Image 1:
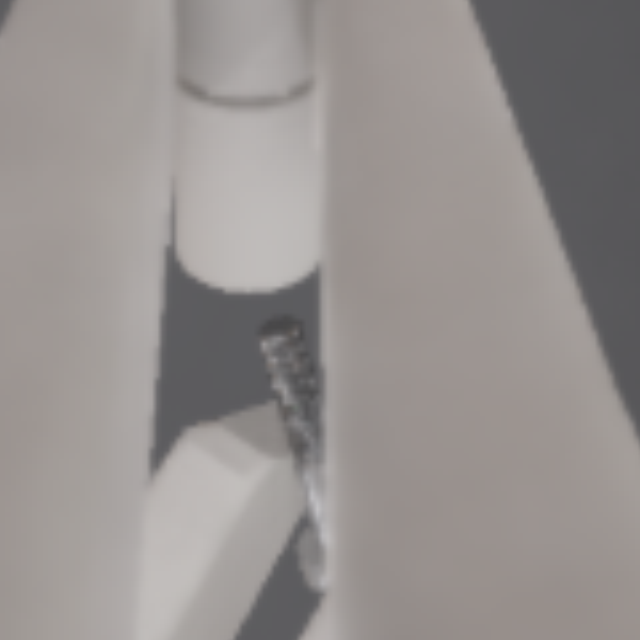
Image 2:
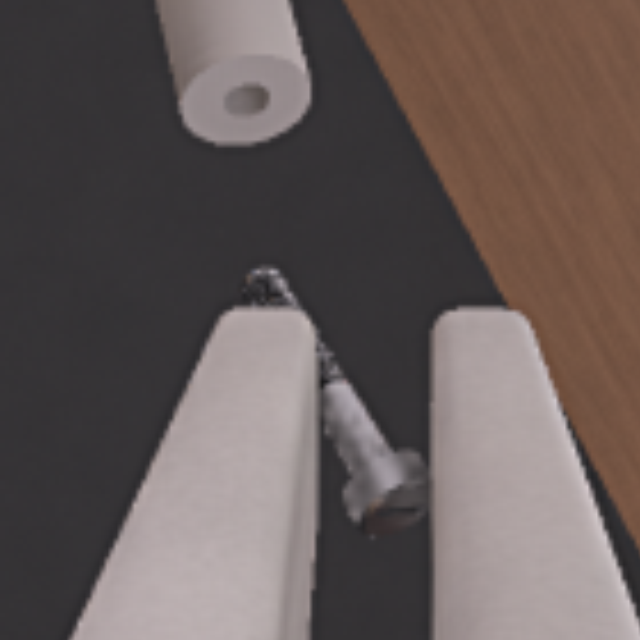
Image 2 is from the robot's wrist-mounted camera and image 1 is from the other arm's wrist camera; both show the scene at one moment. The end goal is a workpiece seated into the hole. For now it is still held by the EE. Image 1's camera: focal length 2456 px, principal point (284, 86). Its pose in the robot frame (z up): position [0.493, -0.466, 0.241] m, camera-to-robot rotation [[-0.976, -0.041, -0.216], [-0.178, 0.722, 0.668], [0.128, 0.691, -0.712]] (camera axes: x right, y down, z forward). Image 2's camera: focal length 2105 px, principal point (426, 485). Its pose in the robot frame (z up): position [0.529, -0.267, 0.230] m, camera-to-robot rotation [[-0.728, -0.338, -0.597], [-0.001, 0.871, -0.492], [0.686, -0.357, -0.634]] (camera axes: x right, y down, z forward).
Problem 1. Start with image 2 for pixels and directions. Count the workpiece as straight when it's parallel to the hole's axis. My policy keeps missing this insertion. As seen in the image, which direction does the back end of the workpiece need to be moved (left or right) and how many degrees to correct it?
Left, 16 degrees
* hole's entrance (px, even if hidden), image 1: (249, 245)
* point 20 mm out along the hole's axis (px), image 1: (252, 486)
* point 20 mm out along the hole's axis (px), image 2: (305, 341)
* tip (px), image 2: (259, 281)
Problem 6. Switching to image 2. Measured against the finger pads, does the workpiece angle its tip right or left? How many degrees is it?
29° left
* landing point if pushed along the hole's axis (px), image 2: (229, 156)
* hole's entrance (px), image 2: (246, 100)
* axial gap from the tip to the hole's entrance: 10.9 mm
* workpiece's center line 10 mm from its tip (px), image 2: (328, 393)
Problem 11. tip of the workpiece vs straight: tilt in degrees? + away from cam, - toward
-2°
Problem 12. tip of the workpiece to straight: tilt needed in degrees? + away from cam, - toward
+2°
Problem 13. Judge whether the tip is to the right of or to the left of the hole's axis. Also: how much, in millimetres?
2.0 mm left
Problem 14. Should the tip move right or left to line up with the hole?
right
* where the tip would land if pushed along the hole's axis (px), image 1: (278, 192)
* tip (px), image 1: (279, 327)
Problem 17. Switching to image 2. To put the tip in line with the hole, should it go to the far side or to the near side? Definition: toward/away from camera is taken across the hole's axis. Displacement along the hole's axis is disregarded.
near side
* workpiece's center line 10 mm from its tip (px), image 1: (313, 452)
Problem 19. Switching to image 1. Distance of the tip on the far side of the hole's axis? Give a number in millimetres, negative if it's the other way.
5.3
